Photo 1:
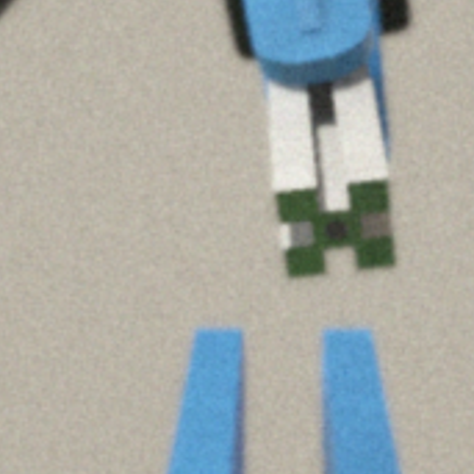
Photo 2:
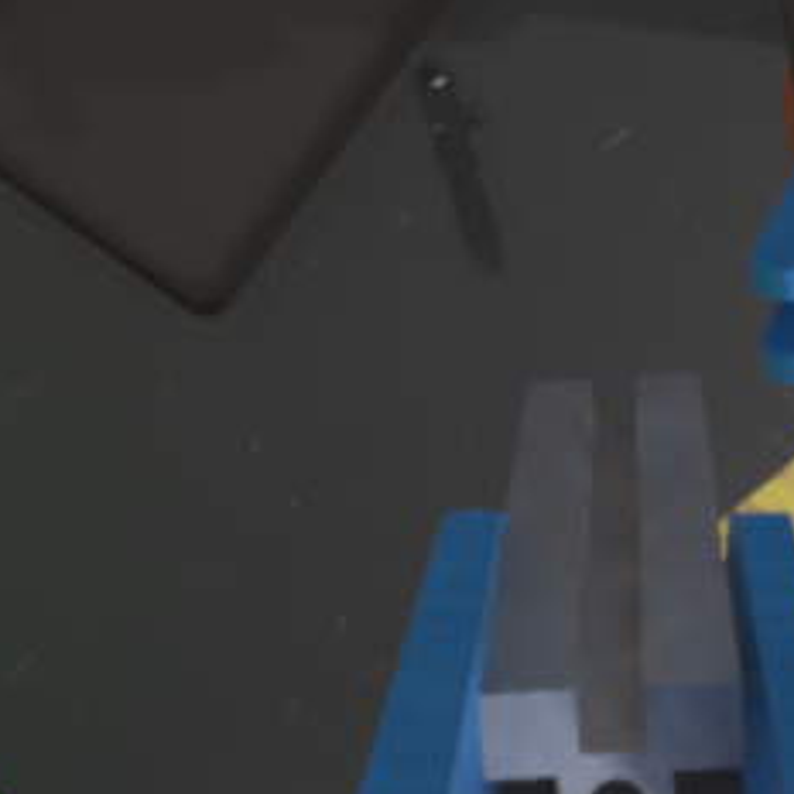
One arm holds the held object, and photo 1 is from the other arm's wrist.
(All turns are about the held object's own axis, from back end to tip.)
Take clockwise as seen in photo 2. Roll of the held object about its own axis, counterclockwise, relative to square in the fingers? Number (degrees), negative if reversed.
3.5
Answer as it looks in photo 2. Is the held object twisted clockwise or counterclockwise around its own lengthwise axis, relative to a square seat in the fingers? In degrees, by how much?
Counterclockwise, 3.5°
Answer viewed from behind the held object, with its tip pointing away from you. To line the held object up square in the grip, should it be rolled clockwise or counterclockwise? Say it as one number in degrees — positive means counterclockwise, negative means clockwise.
-3.5
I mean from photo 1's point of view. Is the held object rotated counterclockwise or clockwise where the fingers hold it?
Clockwise
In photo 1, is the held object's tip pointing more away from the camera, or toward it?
Toward
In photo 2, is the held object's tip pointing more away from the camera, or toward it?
Away
